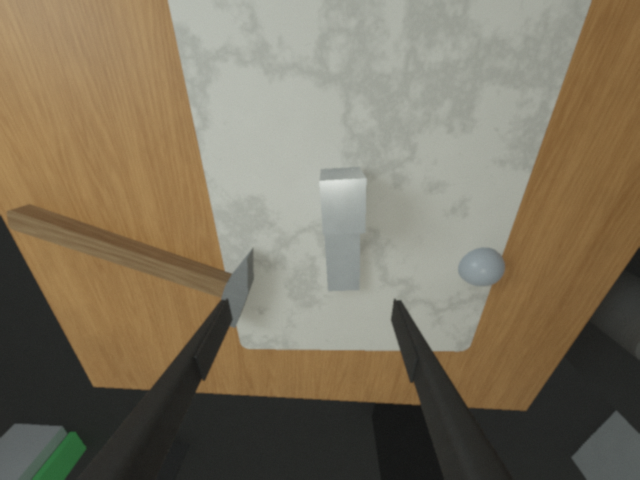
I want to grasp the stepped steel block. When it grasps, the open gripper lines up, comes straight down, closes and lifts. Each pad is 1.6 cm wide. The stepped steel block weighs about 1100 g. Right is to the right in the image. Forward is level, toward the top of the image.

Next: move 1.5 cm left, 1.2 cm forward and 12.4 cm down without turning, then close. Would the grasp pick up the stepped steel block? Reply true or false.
false

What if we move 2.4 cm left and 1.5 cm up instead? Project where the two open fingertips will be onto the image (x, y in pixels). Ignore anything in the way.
[176, 327] and [352, 328]

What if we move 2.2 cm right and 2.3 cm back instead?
[271, 338] and [422, 339]

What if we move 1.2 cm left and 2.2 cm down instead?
[223, 286] and [365, 286]

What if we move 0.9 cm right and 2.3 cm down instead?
[255, 285] and [397, 285]

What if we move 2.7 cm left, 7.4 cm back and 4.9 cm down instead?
[231, 334] and [337, 335]

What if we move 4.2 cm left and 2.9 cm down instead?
[185, 279] and [320, 278]

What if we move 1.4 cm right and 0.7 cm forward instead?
[253, 299] and [418, 299]

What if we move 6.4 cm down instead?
[257, 254] and [373, 254]
